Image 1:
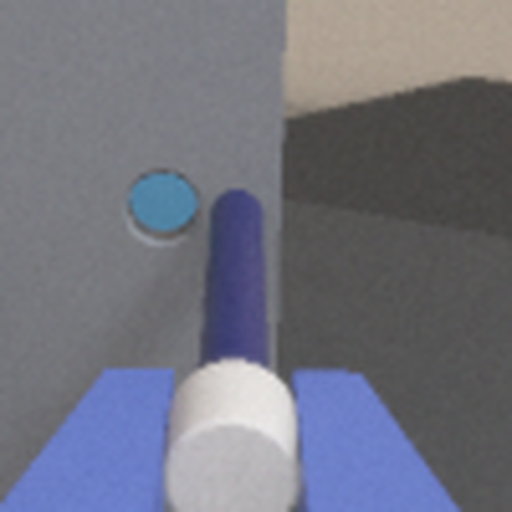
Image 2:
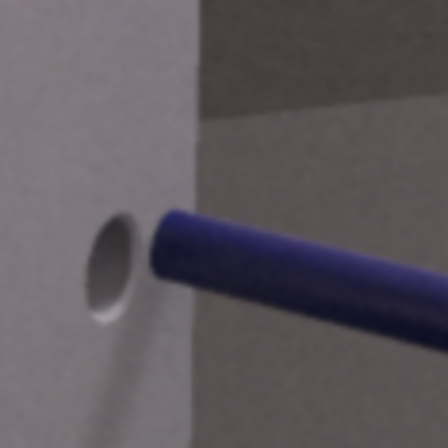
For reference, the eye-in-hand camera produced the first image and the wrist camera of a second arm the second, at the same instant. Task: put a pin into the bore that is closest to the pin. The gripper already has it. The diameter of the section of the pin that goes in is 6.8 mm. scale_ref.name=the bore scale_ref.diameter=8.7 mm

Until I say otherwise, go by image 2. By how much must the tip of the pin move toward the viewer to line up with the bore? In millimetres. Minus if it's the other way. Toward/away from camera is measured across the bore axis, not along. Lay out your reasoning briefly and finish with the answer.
Image 2: tip at (168, 244), bore at (114, 267)
Image 1: tip at (236, 215), bore at (162, 208)
Let g be the gap along the axis, d the offset away from image 2's camera, and s the offset downward in image 2
s ≈ -3.0 mm
In image 2 it looks 4.4 mm out along the axis: 0.88 g + 0.47 d = 4.4
In image 1 it looks 9.3 mm across the axis (right is positive): 0.95 d - 0.3 s = 9.3
Solving: g = 0.3 mm, d = 8.8 mm
=> 8.8
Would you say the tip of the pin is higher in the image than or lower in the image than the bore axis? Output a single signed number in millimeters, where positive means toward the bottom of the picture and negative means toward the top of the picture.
-3.0
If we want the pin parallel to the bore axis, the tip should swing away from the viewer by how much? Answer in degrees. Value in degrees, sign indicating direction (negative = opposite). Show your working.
If it were straight, the pin would be seen about 63° from end-on
It's seen about 63° from end-on
Its back end leans 63 - 63 = 0°
=> 0
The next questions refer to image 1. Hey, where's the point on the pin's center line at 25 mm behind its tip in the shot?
(235, 277)
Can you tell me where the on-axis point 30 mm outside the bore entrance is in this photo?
(155, 275)
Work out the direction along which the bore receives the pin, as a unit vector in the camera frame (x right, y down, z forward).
[-0.02, -0.32, 0.95]
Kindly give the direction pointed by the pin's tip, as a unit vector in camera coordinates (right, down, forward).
[0.01, -0.35, 0.94]
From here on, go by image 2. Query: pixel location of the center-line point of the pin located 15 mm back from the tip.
(313, 280)
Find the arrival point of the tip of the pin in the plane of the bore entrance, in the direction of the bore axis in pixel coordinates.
(165, 243)
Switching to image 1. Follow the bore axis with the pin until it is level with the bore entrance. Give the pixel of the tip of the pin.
(236, 214)
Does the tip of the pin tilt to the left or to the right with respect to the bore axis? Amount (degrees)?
1 degree right
